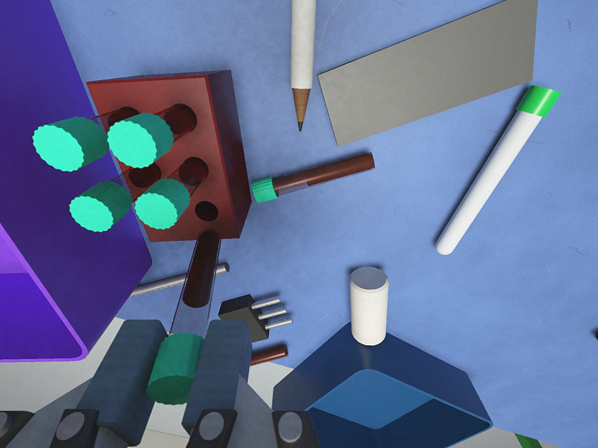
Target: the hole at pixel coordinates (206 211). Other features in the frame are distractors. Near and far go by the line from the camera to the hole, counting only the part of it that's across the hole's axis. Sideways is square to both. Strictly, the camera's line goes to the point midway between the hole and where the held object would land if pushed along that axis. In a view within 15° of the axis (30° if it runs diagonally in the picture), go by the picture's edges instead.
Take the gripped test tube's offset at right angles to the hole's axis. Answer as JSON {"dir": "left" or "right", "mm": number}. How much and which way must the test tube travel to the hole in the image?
{"dir": "left", "mm": 6.5}
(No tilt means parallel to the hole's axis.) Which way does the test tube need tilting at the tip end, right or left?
Right
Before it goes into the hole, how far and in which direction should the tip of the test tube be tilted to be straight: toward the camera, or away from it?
5° toward the camera
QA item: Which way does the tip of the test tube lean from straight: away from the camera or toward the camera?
The tip leans 5° away from the camera.
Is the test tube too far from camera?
Yes
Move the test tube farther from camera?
No
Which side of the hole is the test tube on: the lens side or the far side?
the far side
